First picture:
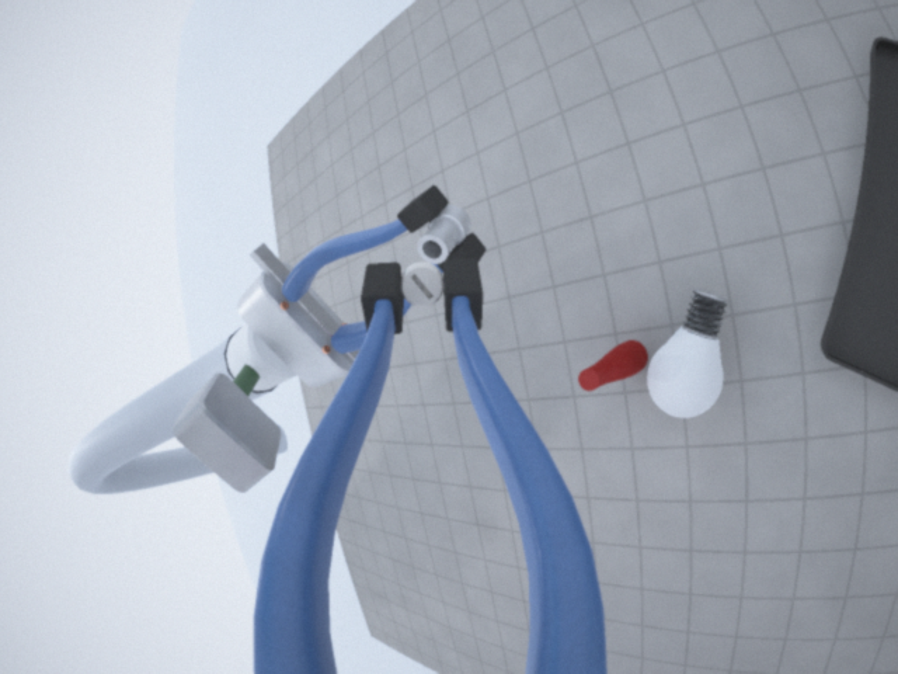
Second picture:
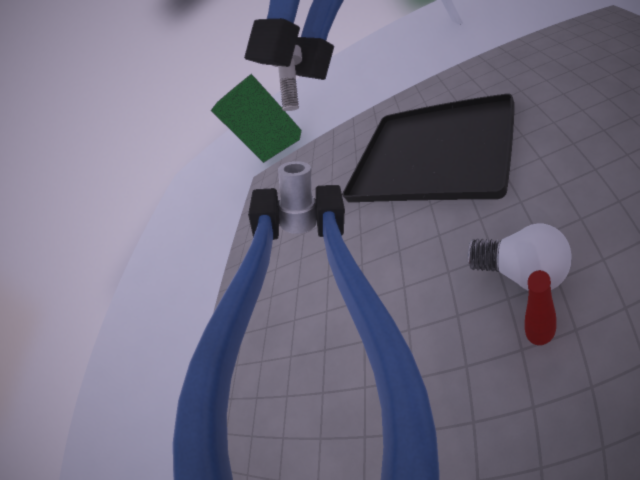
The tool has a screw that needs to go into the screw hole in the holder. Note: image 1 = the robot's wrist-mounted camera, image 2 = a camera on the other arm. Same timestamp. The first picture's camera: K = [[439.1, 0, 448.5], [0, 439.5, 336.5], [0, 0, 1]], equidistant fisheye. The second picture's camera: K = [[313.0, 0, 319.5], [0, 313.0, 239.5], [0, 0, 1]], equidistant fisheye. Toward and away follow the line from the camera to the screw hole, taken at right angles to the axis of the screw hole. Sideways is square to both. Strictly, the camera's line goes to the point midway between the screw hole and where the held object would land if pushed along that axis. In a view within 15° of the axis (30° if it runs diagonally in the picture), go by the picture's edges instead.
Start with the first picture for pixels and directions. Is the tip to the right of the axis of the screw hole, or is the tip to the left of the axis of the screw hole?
right

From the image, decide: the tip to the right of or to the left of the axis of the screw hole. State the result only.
right

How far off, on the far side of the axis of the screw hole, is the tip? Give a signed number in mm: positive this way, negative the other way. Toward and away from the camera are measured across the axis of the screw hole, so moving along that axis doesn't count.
-7

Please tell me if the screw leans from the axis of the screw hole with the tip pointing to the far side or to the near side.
far side

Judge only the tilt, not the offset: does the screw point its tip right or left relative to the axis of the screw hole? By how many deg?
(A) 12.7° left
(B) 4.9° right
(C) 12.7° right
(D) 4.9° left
D

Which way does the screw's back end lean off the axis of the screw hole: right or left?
right
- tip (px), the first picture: [424, 270]
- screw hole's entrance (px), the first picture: [432, 249]
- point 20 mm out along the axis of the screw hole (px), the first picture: [409, 279]
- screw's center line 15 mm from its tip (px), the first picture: [422, 280]
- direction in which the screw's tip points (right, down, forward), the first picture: [-0.03, -0.33, 0.94]
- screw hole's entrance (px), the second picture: [294, 168]
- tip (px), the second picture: [290, 108]
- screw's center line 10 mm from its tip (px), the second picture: [288, 82]
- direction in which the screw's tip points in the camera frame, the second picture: [0.11, 0.98, 0.16]
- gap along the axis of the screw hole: 20 mm
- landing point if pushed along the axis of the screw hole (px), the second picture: [294, 160]
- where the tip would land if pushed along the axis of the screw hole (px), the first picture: [445, 240]

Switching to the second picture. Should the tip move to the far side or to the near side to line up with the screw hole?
near side

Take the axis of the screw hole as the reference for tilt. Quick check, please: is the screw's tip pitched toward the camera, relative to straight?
Yes
